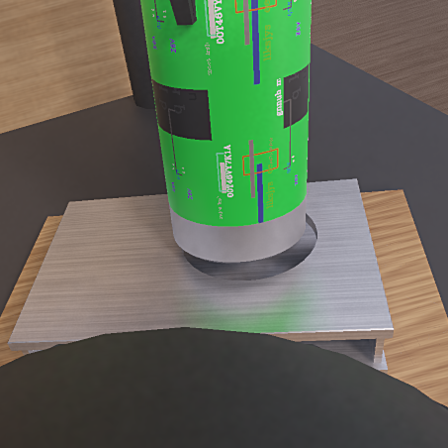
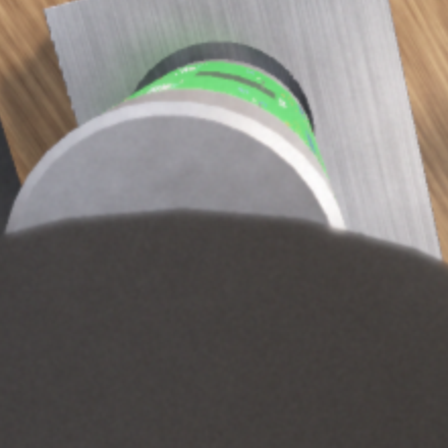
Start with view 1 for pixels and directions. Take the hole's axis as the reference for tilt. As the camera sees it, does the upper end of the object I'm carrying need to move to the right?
No

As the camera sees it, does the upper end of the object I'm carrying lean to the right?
Yes

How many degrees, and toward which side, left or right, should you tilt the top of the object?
2 degrees, left

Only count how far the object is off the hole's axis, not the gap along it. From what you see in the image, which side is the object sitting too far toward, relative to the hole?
The left

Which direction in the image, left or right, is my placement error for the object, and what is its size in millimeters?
Left, 4.1 mm

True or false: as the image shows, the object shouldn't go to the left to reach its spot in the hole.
True

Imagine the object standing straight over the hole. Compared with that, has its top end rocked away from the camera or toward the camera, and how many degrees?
Away from the camera, 6 degrees.

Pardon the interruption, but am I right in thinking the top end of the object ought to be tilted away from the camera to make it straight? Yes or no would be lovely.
No

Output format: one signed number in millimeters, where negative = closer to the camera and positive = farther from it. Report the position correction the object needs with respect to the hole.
-1.3
